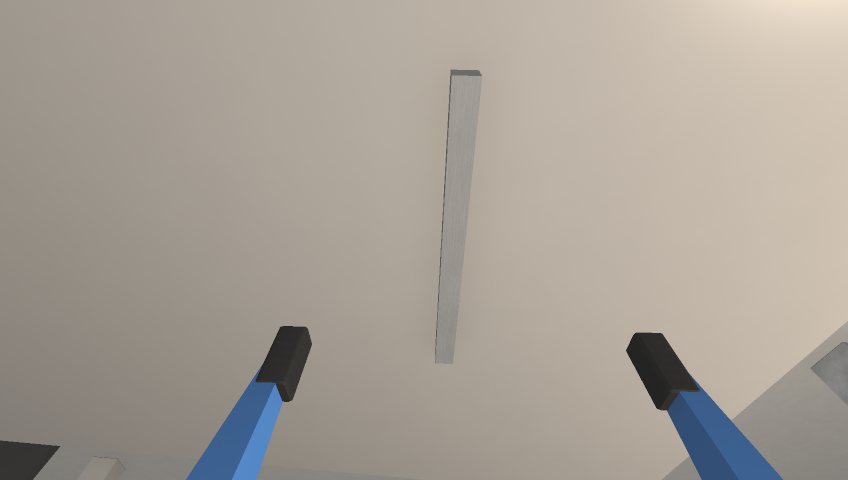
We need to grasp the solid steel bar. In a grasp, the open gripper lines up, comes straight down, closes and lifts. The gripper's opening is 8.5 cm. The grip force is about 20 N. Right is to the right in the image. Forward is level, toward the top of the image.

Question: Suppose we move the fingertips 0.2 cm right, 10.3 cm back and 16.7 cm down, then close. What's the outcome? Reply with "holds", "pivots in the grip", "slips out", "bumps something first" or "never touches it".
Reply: holds
